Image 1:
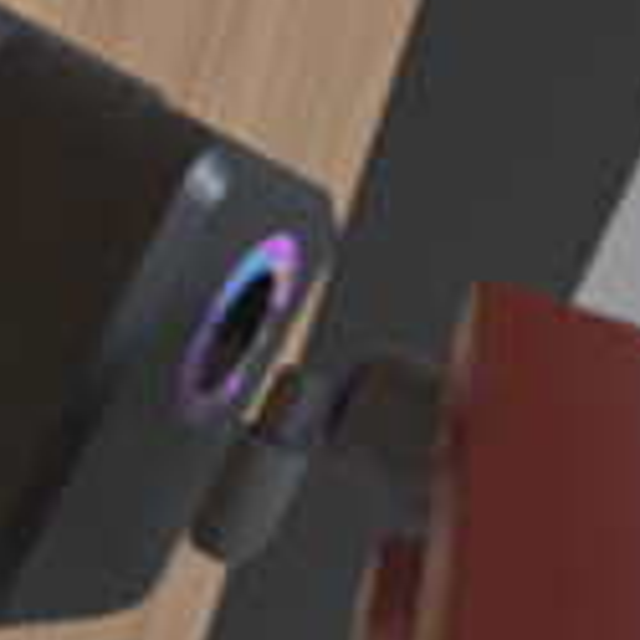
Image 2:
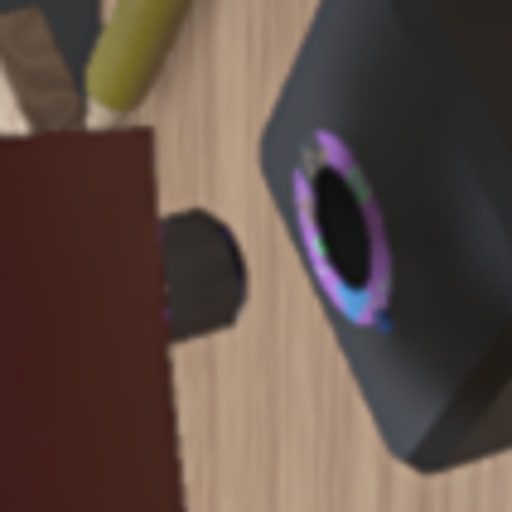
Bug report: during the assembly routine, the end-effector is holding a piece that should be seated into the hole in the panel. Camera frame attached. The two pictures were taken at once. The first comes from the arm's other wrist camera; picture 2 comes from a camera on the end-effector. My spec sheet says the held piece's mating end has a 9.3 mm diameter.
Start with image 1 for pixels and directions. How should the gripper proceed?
It's lined up and straight, so guide it straight in.
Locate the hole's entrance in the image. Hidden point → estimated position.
(236, 330)
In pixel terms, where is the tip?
(349, 394)
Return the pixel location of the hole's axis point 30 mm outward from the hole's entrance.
(613, 540)
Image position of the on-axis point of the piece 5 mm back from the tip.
(411, 429)
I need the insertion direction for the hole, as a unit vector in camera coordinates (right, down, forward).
[-0.87, -0.48, 0.14]
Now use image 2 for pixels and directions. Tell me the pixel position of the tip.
(230, 262)
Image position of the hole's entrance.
(341, 228)
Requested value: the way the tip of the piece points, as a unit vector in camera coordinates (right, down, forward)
[0.93, -0.27, 0.24]
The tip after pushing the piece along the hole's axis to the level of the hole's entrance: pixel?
(342, 229)
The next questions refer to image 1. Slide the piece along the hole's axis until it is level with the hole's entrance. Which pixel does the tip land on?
(235, 331)
